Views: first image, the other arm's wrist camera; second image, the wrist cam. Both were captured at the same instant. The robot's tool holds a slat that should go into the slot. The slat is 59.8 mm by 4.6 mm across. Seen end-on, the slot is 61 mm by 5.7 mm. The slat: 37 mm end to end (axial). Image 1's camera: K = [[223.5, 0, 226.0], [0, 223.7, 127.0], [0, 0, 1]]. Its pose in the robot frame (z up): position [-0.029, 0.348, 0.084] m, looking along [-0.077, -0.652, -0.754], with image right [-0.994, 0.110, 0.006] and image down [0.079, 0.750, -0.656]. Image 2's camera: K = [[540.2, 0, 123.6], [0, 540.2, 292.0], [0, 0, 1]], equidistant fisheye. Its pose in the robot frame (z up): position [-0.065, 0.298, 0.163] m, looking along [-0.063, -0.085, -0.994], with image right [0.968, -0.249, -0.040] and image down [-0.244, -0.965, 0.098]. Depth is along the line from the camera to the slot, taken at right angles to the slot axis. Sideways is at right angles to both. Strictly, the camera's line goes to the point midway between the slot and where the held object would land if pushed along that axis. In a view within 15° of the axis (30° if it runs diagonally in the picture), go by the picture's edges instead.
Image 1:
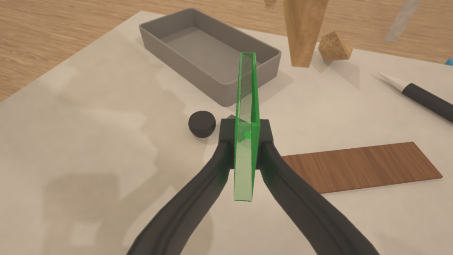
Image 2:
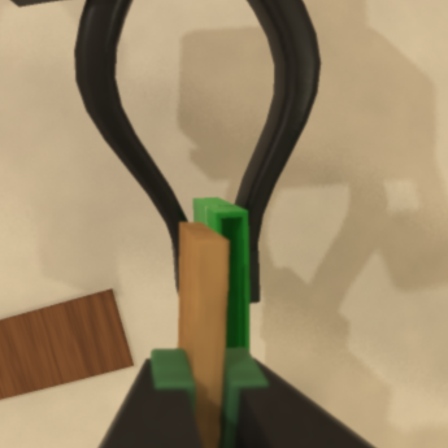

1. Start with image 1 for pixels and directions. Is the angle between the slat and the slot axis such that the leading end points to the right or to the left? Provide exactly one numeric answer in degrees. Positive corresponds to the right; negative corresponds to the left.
-2

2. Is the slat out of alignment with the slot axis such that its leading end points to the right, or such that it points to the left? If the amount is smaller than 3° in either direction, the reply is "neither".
neither

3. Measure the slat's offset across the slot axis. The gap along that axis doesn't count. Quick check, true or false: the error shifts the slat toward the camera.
True

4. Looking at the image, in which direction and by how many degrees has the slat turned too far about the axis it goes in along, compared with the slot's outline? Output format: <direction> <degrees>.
clockwise 4

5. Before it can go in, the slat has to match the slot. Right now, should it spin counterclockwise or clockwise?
counterclockwise

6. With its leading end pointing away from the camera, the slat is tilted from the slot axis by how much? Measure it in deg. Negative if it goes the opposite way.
3

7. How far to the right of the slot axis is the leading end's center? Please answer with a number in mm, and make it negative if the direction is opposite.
15.4

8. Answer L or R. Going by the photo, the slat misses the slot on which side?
R

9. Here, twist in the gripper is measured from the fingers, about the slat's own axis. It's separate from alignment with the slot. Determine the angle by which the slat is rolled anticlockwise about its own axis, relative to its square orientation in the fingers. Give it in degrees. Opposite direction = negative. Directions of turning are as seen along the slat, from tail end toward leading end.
0
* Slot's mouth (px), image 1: (247, 79)
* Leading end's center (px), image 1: (292, 28)
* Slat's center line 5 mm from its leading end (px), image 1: (295, 13)
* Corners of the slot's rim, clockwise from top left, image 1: (242, 52), (253, 53), (256, 122), (239, 121)
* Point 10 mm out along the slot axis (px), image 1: (248, 57)
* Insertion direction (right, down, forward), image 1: [0.01, 0.77, 0.64]
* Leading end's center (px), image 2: (187, 357)
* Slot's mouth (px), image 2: (234, 332)
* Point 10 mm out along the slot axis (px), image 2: (242, 344)
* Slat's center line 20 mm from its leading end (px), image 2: (195, 391)
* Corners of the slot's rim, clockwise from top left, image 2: (220, 218), (243, 216), (244, 431), (224, 433)
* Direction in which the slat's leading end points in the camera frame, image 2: [0.03, -0.20, 0.98]
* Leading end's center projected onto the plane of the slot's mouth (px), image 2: (177, 326)
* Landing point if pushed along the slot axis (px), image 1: (283, 83)

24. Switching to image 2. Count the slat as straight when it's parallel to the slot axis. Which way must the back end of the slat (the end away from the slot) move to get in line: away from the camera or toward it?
Away from the camera

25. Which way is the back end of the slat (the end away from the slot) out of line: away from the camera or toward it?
Toward it
